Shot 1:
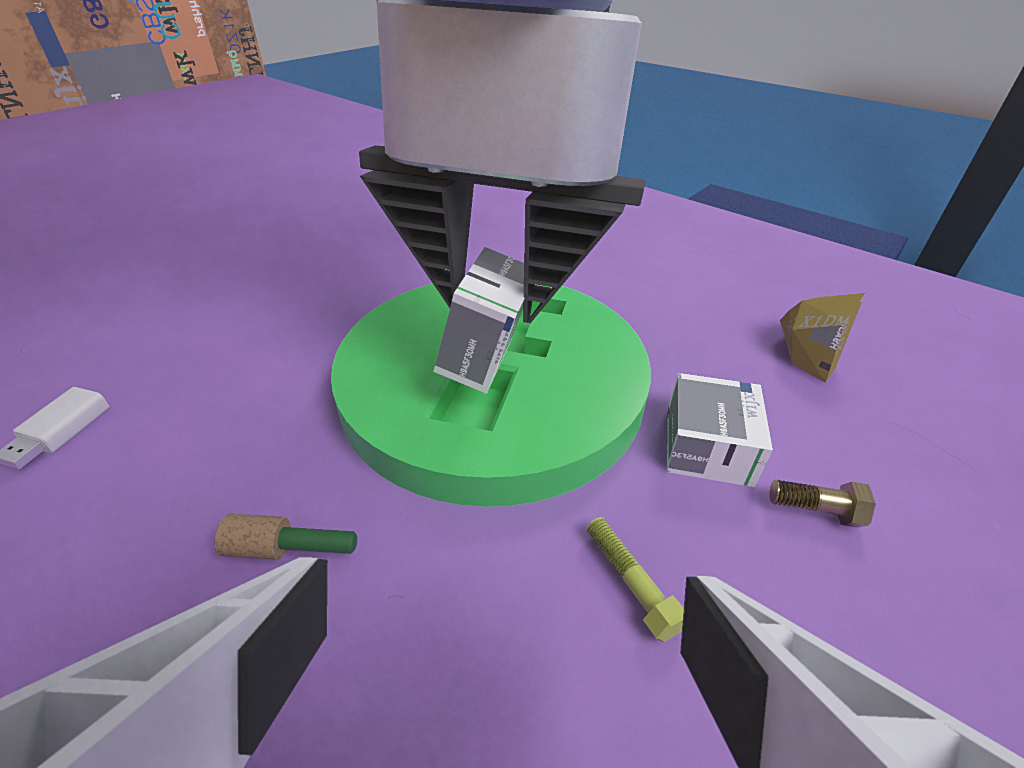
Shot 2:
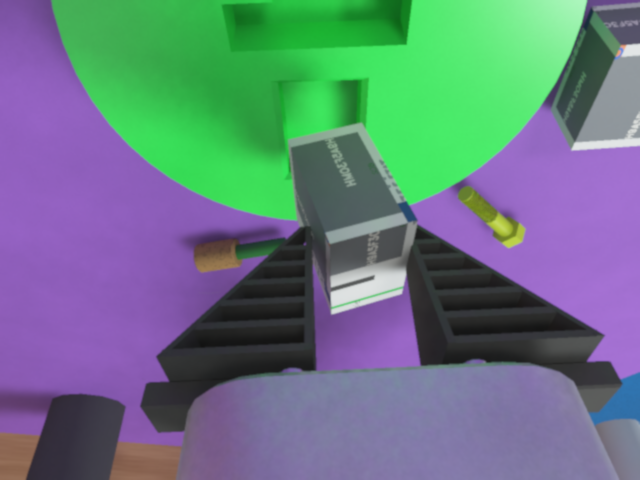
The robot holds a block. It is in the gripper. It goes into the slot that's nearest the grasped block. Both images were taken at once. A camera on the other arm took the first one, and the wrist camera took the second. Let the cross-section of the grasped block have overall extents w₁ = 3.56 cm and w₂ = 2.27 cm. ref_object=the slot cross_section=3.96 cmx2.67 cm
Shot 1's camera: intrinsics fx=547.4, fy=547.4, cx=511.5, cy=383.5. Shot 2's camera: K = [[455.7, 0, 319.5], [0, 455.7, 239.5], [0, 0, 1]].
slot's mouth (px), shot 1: (473, 390)
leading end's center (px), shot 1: (474, 355)
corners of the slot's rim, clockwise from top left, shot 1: (459, 358), (514, 368), (489, 427), (428, 415)
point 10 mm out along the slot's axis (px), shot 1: (472, 373)
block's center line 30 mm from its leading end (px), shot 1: (492, 300)
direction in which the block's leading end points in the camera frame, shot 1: [-0.28, 0.67, 0.69]
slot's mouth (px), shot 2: (321, 134)
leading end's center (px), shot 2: (326, 174)
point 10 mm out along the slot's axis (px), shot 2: (322, 153)
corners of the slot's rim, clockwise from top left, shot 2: (277, 86), (362, 83), (357, 173), (288, 176)
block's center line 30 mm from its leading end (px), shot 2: (358, 245)
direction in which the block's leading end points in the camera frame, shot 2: [-0.30, -0.76, 0.58]
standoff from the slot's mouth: 1.99 cm
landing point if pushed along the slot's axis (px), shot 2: (324, 134)
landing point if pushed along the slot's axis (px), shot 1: (475, 391)
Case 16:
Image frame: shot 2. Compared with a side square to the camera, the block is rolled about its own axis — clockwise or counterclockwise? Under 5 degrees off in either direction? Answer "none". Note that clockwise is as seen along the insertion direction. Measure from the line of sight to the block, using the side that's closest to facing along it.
clockwise
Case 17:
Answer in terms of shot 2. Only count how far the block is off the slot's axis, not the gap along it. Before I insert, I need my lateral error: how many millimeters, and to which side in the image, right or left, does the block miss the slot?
1.1 mm, right
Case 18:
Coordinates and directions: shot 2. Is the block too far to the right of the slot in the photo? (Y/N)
Y
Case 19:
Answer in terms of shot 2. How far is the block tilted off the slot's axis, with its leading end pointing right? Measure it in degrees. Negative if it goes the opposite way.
-16
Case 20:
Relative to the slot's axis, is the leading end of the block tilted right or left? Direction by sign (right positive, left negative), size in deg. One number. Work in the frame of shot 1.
-15
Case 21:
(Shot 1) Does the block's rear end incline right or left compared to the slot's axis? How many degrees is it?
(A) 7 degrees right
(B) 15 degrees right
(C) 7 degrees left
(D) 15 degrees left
B
